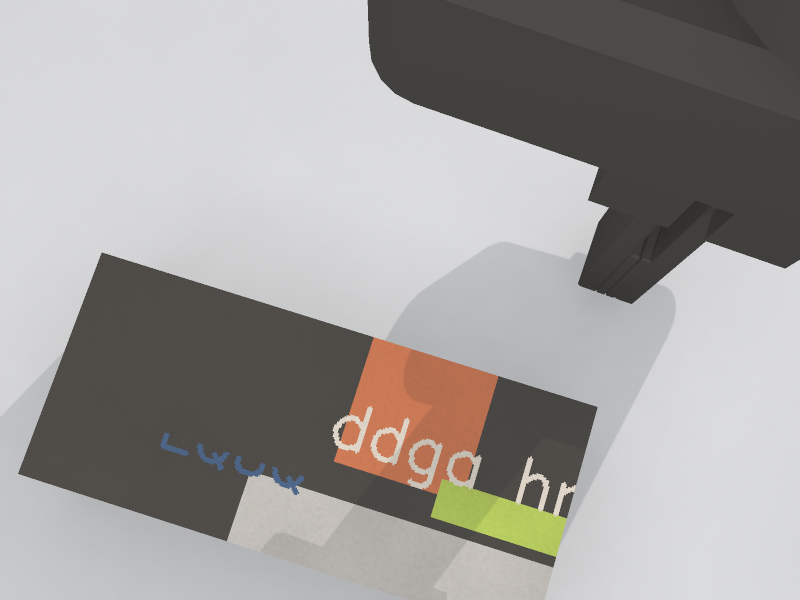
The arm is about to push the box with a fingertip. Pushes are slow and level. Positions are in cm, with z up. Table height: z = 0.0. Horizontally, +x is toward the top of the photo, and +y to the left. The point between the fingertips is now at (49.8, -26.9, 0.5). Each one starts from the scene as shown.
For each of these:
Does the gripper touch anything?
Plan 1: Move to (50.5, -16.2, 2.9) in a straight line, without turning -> No
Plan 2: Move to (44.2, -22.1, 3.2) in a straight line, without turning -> Yes
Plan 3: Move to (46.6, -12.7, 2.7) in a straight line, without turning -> Yes
